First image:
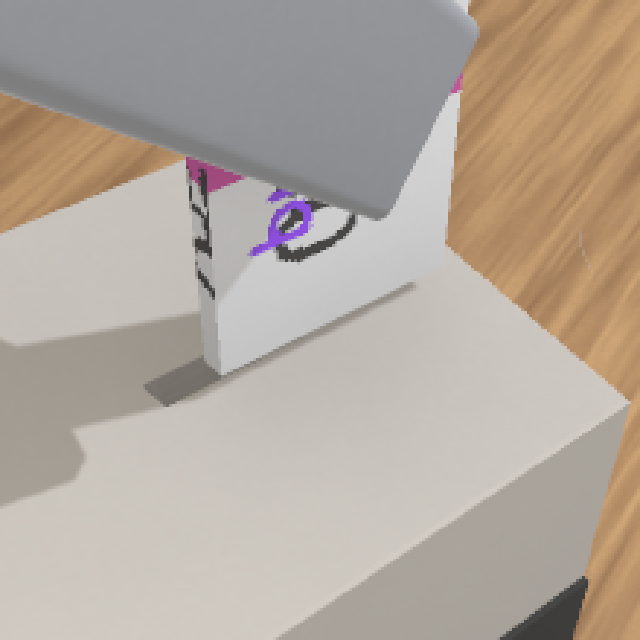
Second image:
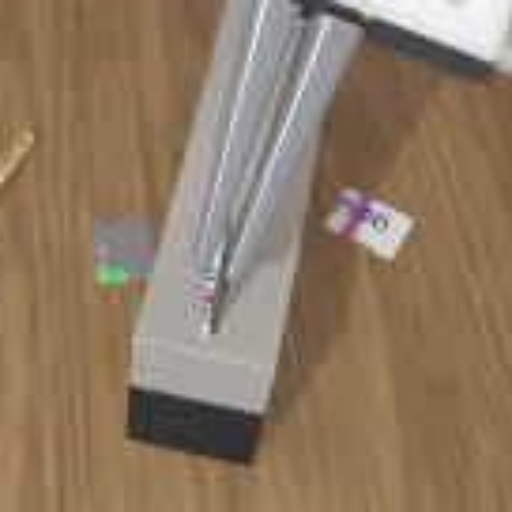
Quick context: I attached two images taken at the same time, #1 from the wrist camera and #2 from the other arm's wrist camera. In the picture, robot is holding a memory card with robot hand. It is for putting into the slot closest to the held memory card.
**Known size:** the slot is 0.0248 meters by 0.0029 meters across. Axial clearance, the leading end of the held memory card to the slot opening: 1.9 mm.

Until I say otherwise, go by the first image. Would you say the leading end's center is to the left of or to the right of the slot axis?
Right
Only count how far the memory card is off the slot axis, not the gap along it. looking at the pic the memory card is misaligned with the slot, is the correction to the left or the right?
to the left
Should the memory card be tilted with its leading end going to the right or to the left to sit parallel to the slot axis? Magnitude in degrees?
0°
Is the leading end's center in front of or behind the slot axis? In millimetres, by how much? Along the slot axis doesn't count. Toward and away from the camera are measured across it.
Behind, 1.2 mm
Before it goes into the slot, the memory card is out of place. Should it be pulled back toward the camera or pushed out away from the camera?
Pulled back
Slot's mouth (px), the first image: (277, 333)
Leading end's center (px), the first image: (330, 311)
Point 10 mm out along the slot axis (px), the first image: (275, 246)
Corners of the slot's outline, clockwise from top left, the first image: (141, 385), (376, 267), (399, 287), (166, 407)
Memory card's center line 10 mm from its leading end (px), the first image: (331, 224)
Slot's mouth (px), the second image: (220, 301)
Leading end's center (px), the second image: (212, 307)
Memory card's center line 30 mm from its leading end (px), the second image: (220, 249)
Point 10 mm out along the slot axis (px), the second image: (223, 283)
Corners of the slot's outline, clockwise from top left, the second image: (223, 269), (231, 271), (217, 334), (207, 332)
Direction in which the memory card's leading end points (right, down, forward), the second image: [0.05, 0.61, 0.79]
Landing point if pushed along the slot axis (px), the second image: (211, 310)
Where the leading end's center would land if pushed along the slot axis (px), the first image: (330, 327)
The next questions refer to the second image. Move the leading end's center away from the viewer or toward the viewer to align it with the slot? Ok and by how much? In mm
Away, 3.9 mm
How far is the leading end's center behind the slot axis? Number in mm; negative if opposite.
-3.9
